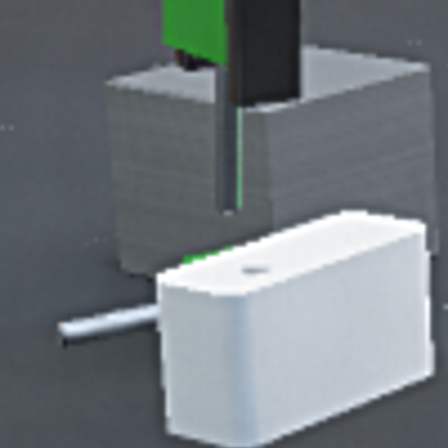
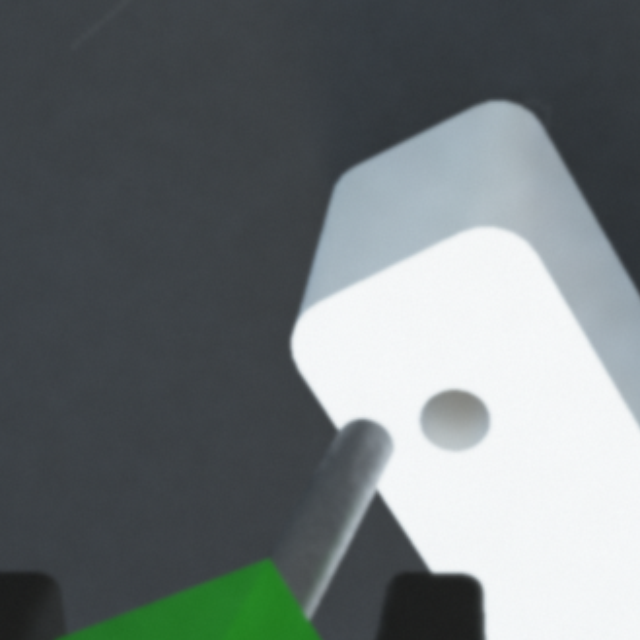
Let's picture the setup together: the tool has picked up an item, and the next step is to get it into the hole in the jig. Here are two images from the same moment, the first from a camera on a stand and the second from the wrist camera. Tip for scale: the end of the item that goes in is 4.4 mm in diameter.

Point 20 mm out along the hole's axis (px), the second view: (440,557)
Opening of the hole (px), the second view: (455,420)
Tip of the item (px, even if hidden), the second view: (367,440)
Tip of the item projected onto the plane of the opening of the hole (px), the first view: (233,282)
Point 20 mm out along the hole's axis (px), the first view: (247,161)
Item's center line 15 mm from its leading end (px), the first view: (228,130)
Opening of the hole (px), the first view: (254,270)
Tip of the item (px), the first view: (228,210)
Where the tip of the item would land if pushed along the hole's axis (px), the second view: (383,357)
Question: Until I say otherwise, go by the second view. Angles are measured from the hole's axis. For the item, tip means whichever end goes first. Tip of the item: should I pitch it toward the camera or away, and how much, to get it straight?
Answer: Away, 2°
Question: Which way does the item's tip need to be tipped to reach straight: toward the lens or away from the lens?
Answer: Away from the lens, by 2°.
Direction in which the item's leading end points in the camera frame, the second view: [0.13, -0.37, 0.92]
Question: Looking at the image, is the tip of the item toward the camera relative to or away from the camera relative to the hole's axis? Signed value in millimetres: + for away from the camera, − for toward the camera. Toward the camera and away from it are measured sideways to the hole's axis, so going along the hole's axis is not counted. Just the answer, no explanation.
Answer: -4.9
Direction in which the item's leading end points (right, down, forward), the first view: [-0.05, 0.88, 0.46]
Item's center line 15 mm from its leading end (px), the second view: (307,552)
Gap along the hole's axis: 13.3 mm
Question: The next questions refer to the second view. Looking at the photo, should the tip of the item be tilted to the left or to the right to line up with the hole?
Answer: To the left.
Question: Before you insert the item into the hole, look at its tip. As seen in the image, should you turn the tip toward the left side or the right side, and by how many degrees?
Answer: The left side, 10 degrees
